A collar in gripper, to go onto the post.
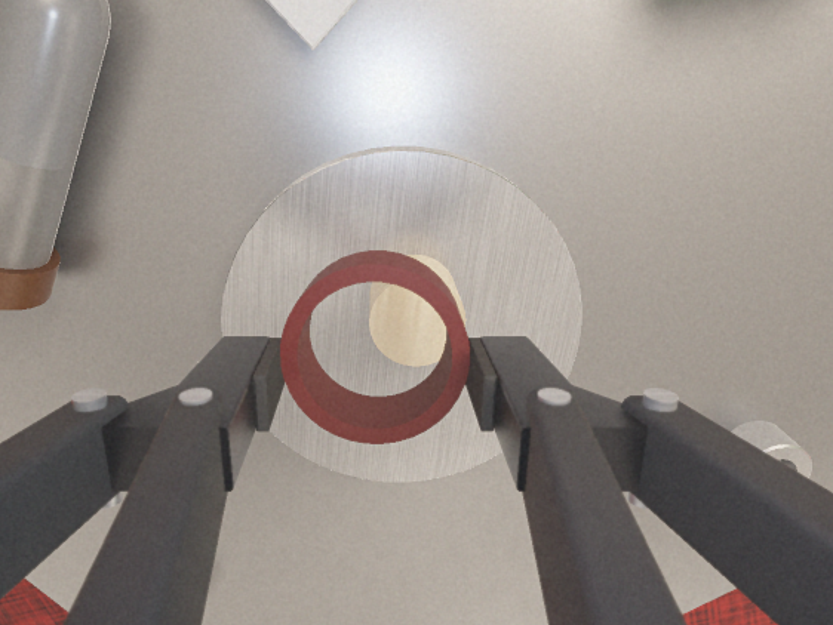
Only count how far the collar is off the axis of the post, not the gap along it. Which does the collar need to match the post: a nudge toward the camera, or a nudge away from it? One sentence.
It needs a nudge away from the camera.

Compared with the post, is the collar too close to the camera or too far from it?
Too close

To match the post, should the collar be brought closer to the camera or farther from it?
Farther

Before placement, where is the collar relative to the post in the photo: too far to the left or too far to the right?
It's too far to the left.

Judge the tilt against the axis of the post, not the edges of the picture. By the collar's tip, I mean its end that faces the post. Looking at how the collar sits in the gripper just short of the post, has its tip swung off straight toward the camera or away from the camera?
Its tip has swung 7° away from the camera.
